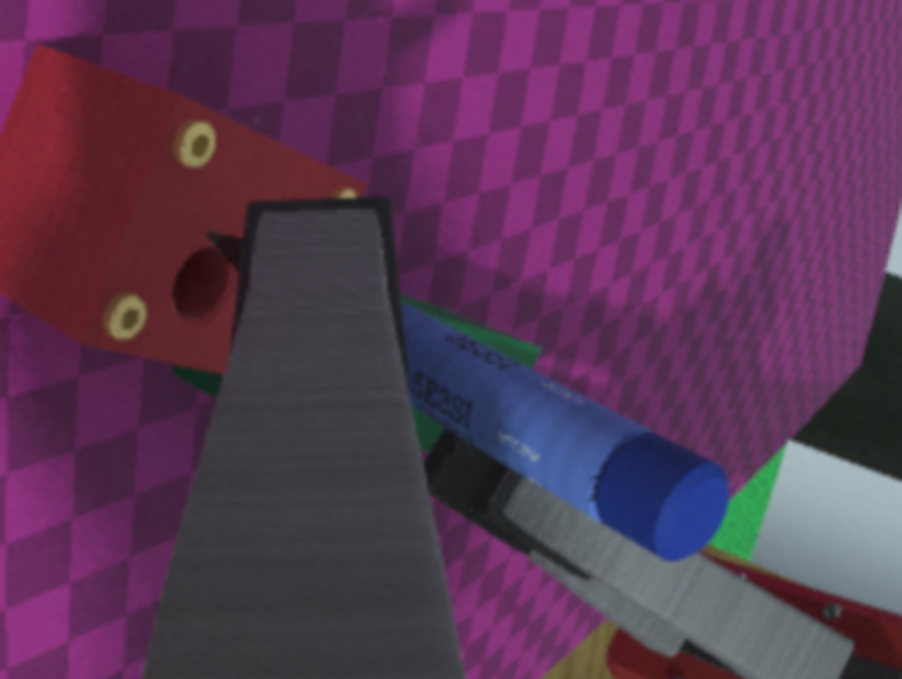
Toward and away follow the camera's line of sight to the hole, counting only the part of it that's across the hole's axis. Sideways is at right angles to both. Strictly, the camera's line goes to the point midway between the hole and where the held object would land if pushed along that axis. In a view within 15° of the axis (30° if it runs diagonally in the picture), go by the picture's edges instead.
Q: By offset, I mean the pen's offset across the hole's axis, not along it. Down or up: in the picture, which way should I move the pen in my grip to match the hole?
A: down
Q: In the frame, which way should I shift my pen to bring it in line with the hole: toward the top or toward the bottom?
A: bottom
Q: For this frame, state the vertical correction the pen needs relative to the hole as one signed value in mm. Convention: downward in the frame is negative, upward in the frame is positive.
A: -7.2 mm
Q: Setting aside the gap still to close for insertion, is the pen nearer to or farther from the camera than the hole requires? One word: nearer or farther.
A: nearer
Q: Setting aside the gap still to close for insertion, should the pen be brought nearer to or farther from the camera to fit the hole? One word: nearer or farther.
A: farther
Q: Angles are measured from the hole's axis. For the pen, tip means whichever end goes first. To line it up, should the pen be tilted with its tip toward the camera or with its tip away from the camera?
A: Tilt it 17° with its tip toward the camera.
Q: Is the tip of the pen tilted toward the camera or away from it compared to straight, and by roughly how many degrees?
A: Away from the camera, 17°
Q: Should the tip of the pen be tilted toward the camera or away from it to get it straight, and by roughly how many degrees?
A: Toward the camera, 17°
